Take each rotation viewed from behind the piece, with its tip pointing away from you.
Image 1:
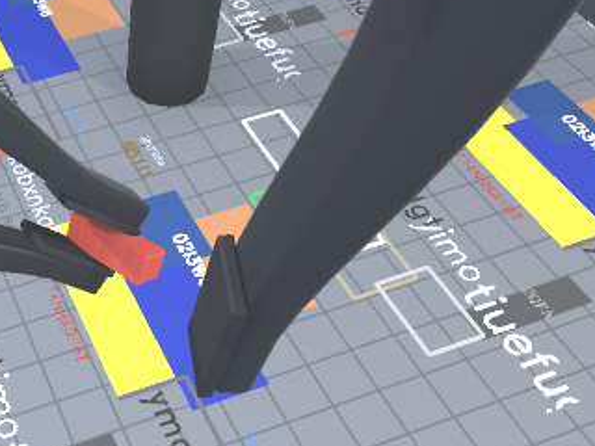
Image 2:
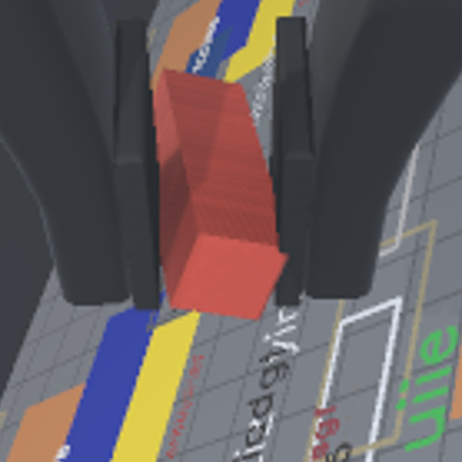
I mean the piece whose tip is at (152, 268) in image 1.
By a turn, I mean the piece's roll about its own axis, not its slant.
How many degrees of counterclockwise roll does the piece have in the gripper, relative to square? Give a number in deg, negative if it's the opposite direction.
-19
